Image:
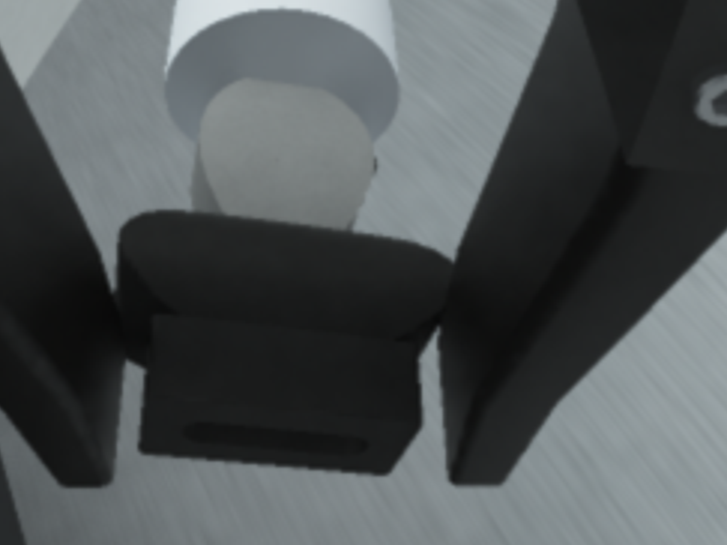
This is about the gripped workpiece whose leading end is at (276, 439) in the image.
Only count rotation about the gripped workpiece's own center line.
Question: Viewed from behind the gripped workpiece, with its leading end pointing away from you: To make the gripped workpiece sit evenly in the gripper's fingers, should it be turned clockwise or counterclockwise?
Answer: Clockwise
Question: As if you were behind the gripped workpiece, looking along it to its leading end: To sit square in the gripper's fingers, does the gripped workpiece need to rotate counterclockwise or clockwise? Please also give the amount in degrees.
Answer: Clockwise, 12°
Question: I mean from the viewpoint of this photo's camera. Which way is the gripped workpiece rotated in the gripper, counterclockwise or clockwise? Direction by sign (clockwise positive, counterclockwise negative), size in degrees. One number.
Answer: 12
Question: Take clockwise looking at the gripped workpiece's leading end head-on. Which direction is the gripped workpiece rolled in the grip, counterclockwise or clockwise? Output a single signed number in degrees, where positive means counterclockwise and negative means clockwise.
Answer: -12
